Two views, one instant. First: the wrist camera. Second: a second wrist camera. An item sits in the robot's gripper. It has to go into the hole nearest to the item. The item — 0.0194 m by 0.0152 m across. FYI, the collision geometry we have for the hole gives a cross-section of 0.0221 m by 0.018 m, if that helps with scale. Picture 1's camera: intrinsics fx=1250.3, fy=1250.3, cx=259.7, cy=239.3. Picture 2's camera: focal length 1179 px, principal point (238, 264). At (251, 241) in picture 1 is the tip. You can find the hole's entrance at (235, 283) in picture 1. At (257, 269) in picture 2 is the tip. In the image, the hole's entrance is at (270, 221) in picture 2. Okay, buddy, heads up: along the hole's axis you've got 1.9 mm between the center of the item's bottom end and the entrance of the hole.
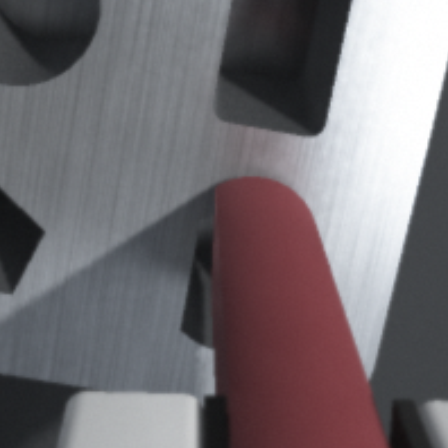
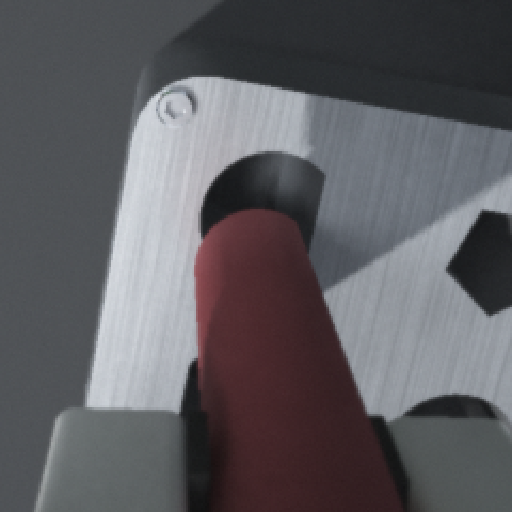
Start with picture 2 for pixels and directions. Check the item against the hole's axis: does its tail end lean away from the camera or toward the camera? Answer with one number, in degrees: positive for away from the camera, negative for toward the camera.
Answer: -1
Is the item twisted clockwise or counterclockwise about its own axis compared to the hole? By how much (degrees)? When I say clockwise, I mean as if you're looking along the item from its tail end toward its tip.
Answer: Counterclockwise, 8°
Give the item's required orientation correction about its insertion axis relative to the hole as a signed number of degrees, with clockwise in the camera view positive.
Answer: 8°
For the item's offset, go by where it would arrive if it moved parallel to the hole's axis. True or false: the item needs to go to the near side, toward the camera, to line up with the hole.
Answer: True
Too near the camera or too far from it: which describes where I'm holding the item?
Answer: Too far from it.
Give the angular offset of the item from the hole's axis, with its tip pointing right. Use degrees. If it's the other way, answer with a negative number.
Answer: 1
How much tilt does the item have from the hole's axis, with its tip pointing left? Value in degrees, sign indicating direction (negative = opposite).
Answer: -1
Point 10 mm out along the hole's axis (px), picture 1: (236, 306)
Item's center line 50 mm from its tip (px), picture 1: (271, 378)
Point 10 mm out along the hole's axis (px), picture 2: (277, 239)
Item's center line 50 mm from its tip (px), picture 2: (285, 400)
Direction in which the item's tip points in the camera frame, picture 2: [-0.05, -0.29, 0.95]
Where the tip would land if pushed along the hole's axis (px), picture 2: (256, 266)
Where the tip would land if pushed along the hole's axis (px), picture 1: (251, 237)
